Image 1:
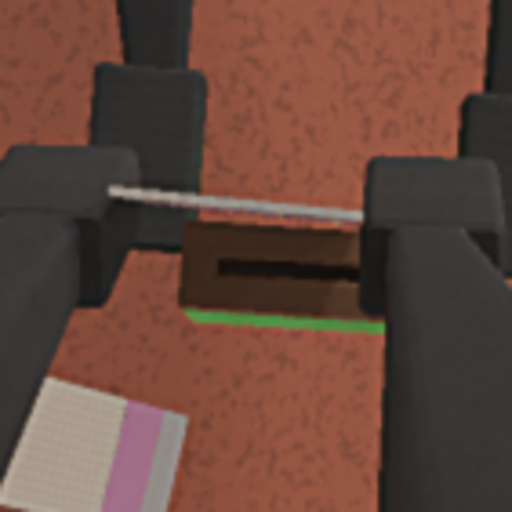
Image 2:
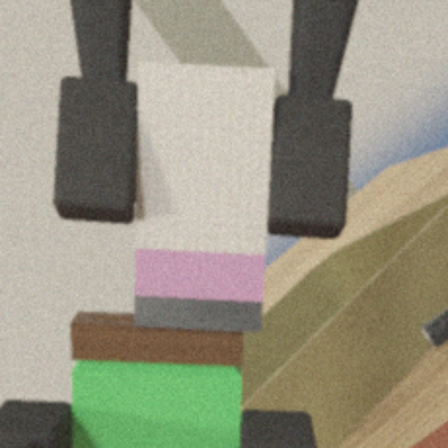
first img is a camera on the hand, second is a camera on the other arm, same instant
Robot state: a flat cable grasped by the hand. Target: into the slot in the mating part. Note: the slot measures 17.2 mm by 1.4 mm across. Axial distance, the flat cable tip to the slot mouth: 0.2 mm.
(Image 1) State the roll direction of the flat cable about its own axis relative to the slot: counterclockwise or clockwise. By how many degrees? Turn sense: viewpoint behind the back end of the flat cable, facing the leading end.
clockwise, 2 deg
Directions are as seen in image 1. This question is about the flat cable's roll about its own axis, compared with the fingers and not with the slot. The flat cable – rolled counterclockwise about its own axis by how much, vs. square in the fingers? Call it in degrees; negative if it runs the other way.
-4
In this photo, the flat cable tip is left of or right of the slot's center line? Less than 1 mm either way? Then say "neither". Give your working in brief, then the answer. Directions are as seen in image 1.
Leading end at (258, 209), slot at (320, 271)
Gap along the axis ≈ 0.2 mm
Pushed straight in, it lands at (258, 209)
Its miss has a component of 62.4 px left
Scale that way ≈ 12.15 px/mm
Offset = 62.4 / 12.15 = 5.1 mm
Answer: left
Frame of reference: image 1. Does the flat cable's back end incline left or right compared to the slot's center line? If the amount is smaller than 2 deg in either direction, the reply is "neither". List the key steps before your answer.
Leading end at (258, 209)
30 mm back along its center line: (237, 203)
If it were straight, that would be at (244, 157)
The difference has a component of 6.0 px left
At about 15.03 px/mm, that's 6.0 / 15.03 = 0.4 mm
Its back end leans asin(0.4 / 30) = 1° that way, so its leading end points right
Answer: neither
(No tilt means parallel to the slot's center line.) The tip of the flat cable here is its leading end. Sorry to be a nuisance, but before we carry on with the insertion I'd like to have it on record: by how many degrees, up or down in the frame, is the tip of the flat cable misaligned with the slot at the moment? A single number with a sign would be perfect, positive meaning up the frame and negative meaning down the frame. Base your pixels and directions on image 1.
+6°
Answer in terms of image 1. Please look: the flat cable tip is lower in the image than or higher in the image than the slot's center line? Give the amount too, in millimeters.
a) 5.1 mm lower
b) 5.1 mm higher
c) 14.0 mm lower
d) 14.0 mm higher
b
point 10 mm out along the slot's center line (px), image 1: (320, 261)
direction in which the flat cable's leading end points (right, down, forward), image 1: [-0.02, -0.06, 1.00]
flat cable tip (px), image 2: (198, 328)
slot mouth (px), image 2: (159, 320)
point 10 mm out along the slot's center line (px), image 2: (159, 245)
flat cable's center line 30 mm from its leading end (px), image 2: (206, 85)
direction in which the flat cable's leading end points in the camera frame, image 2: [-0.05, 0.95, 0.30]
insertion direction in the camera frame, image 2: [-0.04, 0.92, 0.39]
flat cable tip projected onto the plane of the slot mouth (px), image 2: (197, 330)
